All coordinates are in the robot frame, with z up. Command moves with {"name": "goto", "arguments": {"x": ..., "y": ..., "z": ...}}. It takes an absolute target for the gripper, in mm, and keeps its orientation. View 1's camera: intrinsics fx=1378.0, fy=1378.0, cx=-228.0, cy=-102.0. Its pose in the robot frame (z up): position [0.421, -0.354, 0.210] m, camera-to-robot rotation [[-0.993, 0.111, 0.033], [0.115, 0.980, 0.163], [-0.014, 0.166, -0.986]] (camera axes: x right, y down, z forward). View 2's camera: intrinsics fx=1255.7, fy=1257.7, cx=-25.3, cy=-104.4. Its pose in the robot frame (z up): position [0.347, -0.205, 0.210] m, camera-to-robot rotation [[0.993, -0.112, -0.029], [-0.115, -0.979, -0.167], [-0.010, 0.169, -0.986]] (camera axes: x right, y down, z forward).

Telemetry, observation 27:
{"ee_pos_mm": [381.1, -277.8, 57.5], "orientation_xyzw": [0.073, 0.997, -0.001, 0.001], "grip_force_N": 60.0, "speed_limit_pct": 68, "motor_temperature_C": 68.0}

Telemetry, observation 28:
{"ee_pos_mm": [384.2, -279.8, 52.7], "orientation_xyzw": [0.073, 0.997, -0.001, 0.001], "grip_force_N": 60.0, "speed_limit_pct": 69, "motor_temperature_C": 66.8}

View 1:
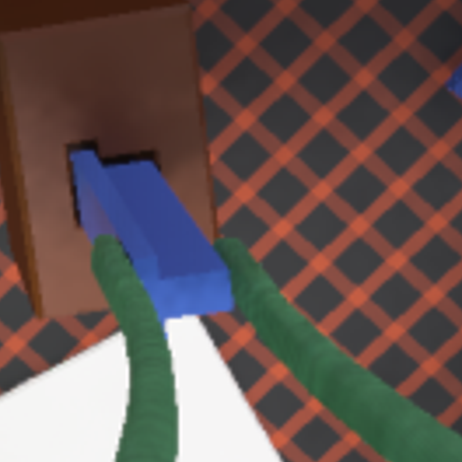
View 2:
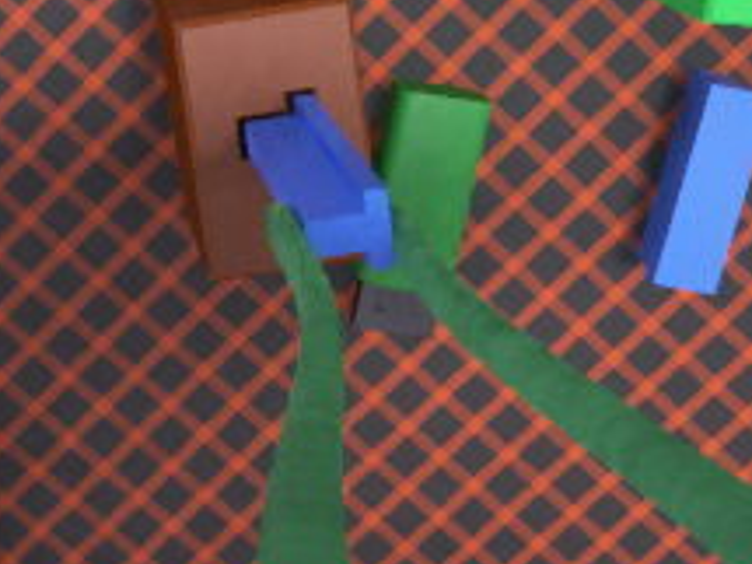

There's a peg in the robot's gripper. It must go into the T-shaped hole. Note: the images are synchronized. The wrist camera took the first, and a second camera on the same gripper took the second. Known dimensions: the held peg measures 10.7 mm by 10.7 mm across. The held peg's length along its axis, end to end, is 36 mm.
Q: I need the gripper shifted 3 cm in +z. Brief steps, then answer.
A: Now at [384.2, -279.8, 52.7]
Move by [0.0, 0.0, 30.0]
x: 384.2 + 0.0 = 384.2
y: -279.8 + 0.0 = -279.8
z: 52.7 + 30.0 = 82.7
So: {"name": "goto", "arguments": {"x": 384.2, "y": -279.8, "z": 82.7}}
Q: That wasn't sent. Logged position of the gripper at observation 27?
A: [381.1, -277.8, 57.5]
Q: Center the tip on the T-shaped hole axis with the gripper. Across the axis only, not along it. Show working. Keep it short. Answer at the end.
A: Now at [384.2, -279.8, 52.7]
Move by [-0.2, -0.3, 0.0]
x: 384.2 - 0.2 = 384.0
y: -279.8 - 0.3 = -280.1
z: 52.7 + 0.0 = 52.7
So: {"name": "goto", "arguments": {"x": 384.0, "y": -280.1, "z": 52.7}}
